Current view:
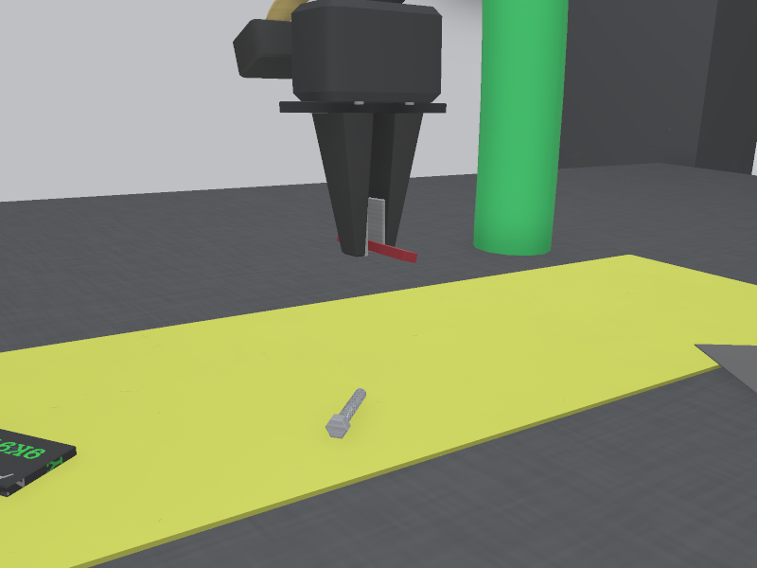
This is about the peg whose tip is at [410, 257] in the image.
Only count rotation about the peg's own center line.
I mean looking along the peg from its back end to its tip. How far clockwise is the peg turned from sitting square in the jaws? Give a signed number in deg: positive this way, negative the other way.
-14
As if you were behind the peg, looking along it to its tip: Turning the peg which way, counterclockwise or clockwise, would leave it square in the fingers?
clockwise
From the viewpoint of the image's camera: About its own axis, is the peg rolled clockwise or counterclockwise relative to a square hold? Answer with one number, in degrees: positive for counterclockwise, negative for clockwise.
-14
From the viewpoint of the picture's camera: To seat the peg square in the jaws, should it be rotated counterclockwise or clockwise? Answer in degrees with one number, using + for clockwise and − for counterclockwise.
-14
